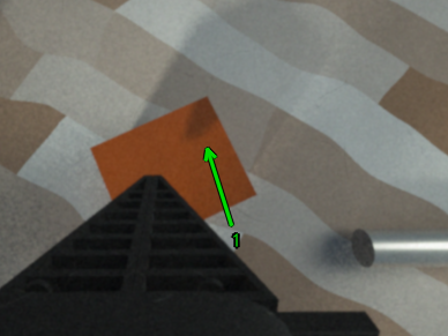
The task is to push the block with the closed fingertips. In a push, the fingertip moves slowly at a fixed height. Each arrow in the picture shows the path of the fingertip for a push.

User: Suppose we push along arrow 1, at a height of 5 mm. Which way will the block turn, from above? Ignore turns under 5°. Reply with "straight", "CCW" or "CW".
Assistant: CCW
